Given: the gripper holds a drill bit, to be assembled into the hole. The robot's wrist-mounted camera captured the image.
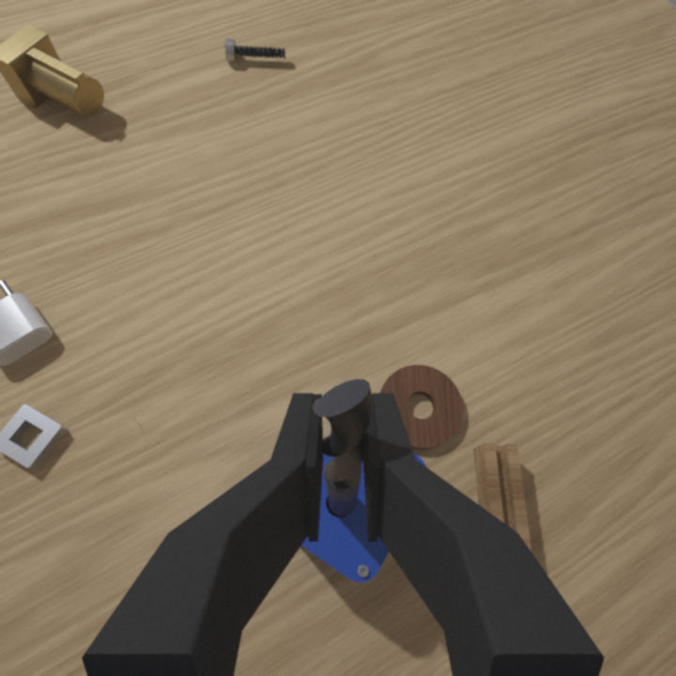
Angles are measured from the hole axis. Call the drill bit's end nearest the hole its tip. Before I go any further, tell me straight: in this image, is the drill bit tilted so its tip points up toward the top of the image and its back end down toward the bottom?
No

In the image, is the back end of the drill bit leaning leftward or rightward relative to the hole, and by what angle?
Leftward, 4°

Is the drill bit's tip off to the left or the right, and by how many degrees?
The right, 4°
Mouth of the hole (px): [340, 502]
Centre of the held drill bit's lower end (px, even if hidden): [342, 501]
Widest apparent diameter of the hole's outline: 30 px
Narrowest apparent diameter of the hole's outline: 28 px
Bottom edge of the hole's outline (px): [340, 517]
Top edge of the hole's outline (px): [340, 487]
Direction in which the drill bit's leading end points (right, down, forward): [0.00, 0.46, 0.89]

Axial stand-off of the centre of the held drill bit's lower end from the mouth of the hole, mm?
Hard to tell from nearly end-on: roughly 0 to 18 mm. A side view would help.
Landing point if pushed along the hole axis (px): [342, 501]
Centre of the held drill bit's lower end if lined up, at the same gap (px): [340, 502]
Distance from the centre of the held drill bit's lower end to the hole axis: 1.1 mm
